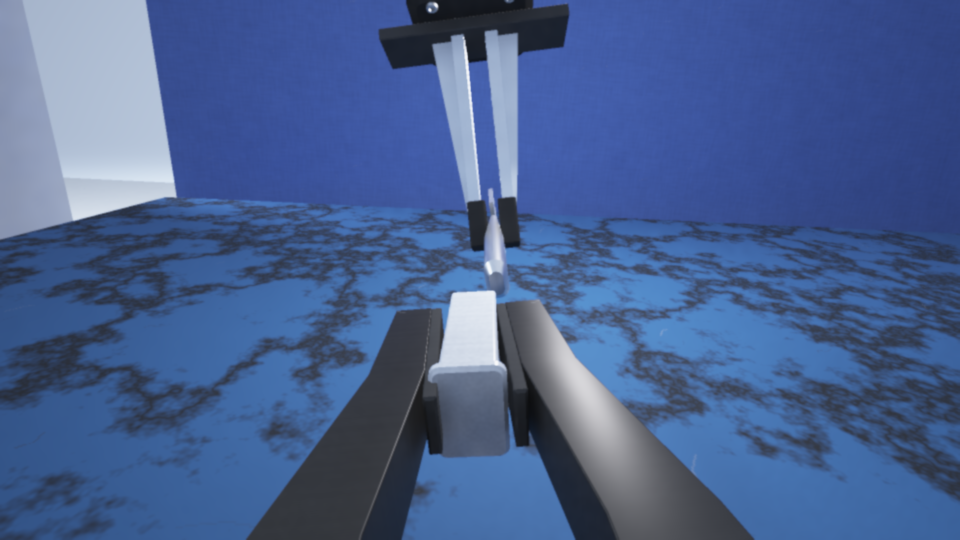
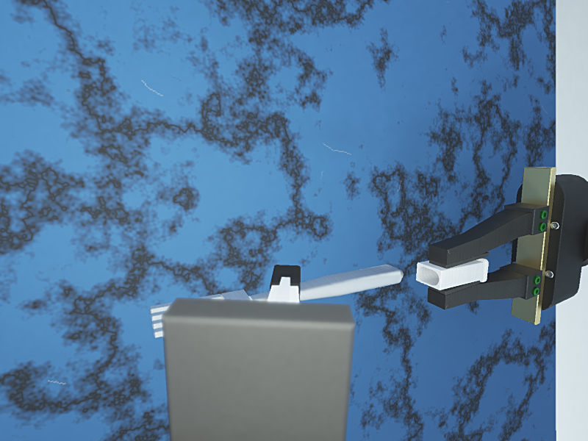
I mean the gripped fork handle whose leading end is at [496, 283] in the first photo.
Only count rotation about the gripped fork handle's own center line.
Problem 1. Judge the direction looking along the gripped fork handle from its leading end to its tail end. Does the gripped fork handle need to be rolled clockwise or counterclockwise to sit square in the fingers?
clockwise
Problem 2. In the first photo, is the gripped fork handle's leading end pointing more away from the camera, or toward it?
toward
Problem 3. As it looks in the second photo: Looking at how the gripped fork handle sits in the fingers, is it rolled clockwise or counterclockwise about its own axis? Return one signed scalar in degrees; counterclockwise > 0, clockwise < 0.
-3
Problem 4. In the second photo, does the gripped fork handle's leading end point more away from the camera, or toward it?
away
